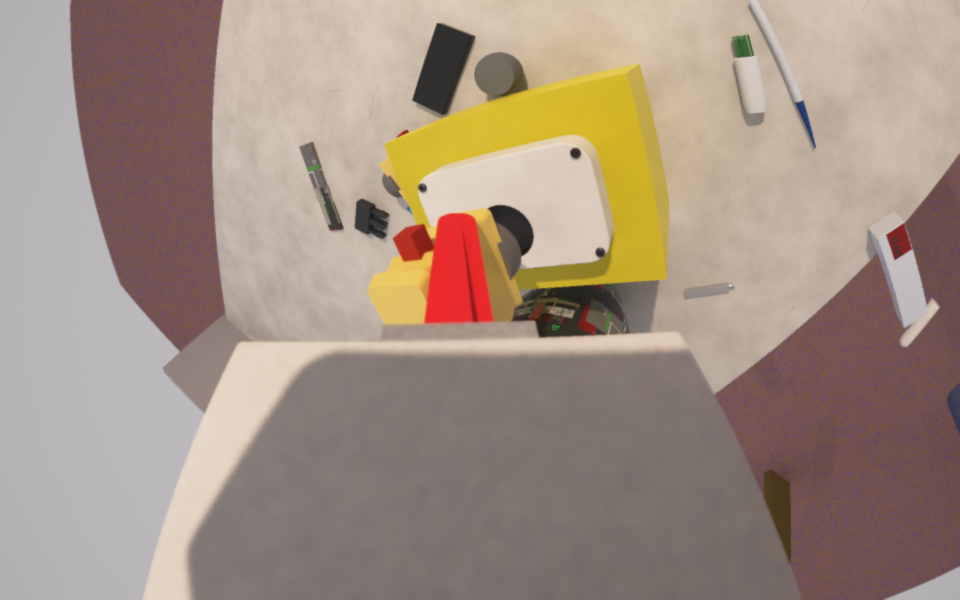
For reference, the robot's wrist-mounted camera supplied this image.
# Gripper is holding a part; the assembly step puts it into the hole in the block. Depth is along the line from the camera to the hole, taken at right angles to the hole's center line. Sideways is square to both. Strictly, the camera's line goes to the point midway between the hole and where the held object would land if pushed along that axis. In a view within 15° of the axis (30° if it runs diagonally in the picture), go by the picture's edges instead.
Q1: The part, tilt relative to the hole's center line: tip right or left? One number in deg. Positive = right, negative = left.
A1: 0

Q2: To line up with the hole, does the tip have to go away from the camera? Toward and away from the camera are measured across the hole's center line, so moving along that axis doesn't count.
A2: yes

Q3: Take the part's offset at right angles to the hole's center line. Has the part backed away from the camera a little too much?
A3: No
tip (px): (490, 249)
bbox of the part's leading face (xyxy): [461, 220, 521, 277]
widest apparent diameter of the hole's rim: 60 px
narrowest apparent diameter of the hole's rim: 50 px
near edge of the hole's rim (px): (521, 212)
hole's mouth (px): (505, 232)
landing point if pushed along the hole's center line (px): (513, 221)
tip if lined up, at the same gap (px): (481, 261)
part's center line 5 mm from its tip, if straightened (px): (485, 255)
